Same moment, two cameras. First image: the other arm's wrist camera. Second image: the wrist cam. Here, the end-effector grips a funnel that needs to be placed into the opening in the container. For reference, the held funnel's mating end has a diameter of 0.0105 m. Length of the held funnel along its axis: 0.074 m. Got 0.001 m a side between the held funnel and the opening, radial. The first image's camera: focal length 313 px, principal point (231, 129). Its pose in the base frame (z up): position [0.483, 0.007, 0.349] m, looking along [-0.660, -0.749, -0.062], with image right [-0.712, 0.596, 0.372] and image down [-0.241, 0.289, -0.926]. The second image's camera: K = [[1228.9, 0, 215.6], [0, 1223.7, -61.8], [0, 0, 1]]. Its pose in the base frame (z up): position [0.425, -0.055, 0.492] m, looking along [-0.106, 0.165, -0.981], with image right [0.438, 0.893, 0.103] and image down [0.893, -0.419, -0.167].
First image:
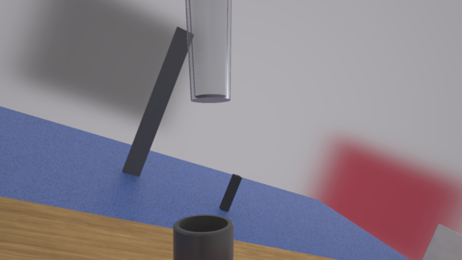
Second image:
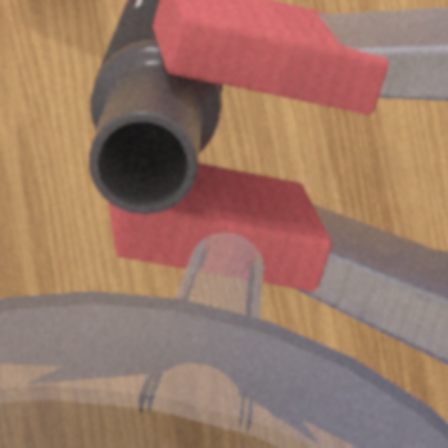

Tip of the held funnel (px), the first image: (210, 100)
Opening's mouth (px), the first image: (203, 223)
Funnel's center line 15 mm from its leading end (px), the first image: (209, 30)
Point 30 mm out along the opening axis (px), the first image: (203, 103)
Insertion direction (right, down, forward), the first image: [0.00, 1.00, 0.03]
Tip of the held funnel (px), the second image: (226, 266)
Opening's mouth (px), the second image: (142, 164)
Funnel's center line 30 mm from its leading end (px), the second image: (193, 418)
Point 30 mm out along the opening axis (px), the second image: (121, 261)
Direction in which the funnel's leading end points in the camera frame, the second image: [0.11, -0.19, 0.98]
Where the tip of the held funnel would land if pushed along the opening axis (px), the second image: (229, 168)
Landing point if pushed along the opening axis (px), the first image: (210, 241)

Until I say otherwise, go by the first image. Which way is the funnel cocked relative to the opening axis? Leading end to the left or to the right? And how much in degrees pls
Right, 1 deg

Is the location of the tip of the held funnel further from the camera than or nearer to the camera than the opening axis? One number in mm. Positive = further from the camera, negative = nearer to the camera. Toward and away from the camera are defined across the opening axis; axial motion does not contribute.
-11.9

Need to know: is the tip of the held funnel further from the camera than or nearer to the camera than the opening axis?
Nearer

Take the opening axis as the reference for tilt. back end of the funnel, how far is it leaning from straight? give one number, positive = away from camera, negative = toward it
+5°

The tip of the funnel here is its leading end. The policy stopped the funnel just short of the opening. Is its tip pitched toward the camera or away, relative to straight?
Its tip is pitched toward the camera.

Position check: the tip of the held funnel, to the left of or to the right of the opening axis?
Right
